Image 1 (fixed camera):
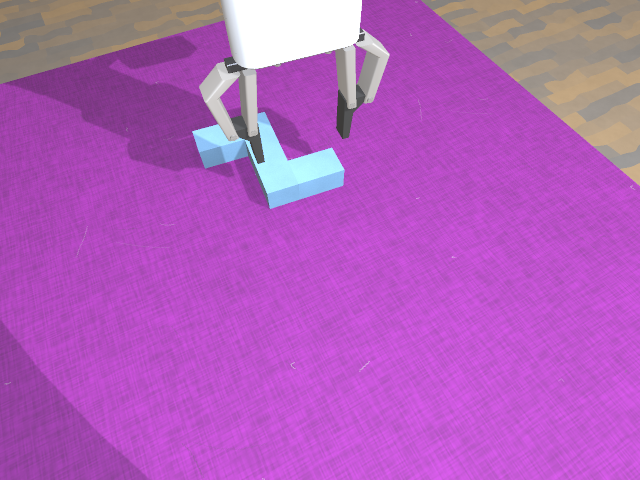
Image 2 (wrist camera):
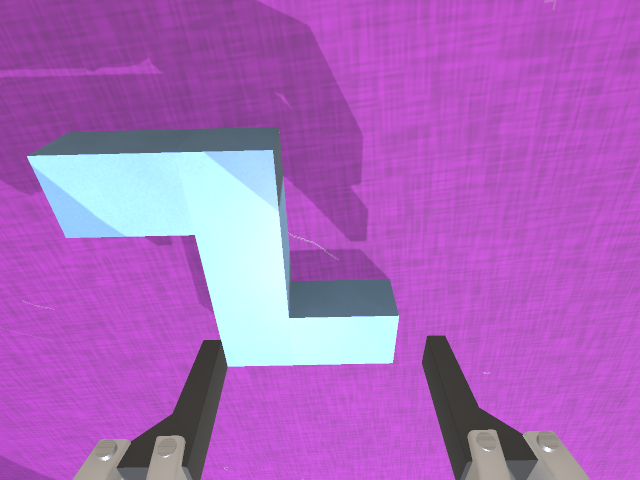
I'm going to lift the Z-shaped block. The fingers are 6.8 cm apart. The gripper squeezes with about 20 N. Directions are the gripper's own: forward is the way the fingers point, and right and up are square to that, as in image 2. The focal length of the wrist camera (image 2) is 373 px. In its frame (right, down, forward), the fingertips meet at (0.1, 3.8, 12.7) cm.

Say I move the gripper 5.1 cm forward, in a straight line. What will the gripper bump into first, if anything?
The Z-shaped block

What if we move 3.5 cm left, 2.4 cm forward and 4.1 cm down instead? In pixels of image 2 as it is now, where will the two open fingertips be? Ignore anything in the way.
(173, 371) and (322, 368)
